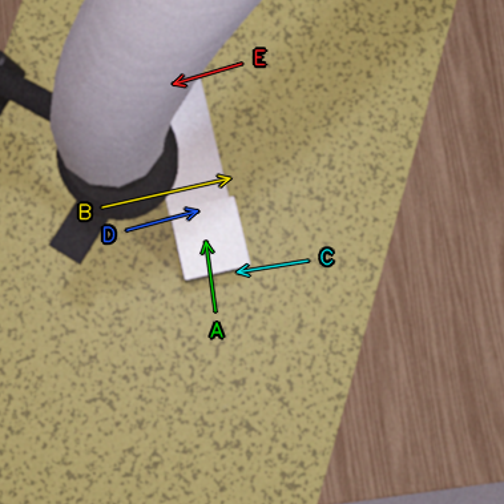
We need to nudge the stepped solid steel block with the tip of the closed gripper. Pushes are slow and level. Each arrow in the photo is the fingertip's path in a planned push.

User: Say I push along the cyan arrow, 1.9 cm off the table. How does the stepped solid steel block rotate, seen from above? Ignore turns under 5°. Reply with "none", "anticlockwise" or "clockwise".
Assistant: clockwise
